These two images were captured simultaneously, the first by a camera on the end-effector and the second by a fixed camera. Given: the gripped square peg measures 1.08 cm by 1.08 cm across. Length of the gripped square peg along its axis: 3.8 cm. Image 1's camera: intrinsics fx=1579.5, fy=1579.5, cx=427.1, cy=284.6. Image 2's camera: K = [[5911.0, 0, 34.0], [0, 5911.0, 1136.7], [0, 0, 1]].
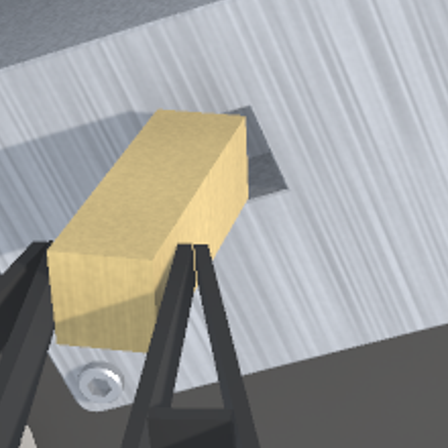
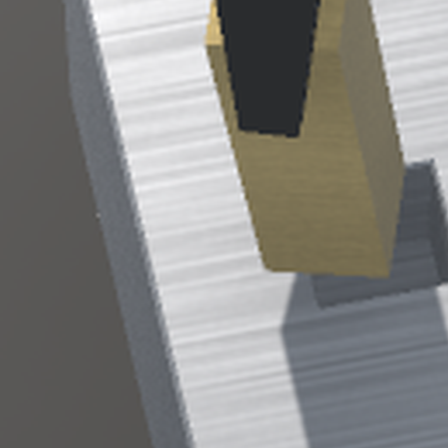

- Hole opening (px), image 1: (222, 162)
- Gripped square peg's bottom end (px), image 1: (203, 153)
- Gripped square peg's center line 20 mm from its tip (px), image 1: (154, 226)
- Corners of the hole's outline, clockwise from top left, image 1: (156, 134), (248, 107), (286, 190), (197, 215)
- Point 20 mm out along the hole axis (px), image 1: (195, 251)
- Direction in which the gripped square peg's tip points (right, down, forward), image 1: [0.14, -0.47, 0.87]
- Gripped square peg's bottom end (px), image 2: (335, 218)
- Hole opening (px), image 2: (376, 233)
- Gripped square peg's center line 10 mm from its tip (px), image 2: (321, 160)
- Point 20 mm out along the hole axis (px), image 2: (378, 97)
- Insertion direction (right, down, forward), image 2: [0.04, 0.43, 0.90]
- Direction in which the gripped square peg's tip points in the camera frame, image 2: [0.16, 0.35, 0.92]
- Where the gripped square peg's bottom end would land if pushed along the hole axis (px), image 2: (335, 243)
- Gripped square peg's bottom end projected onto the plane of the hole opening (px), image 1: (208, 138)
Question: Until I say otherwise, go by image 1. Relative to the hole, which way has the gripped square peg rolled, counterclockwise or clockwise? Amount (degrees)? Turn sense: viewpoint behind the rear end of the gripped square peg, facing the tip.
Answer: 19.8 degrees clockwise
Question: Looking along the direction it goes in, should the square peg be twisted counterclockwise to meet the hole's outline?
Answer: Yes.
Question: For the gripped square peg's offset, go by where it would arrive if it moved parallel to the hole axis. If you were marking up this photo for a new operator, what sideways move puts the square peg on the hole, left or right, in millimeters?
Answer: Right, 3 mm
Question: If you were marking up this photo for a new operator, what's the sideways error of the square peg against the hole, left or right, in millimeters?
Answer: Left, 3 mm
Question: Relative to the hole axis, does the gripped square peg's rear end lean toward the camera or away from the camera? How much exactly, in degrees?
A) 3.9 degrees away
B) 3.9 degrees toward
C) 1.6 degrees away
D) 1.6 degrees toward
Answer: B
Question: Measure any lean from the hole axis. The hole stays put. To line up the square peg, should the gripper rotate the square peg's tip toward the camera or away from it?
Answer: Rotate the tip 3.9° toward the camera.
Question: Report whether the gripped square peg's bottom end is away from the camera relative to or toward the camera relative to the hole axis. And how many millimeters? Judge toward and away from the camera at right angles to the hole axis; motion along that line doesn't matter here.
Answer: 3 mm toward
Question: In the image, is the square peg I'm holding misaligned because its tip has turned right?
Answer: Yes
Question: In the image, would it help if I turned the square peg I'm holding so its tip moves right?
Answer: No
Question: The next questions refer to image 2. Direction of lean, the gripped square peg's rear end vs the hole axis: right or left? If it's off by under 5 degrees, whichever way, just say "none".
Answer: Left
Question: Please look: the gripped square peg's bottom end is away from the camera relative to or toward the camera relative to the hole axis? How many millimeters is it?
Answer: 1 mm toward
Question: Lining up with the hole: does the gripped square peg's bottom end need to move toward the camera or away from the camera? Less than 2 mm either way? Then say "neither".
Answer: neither
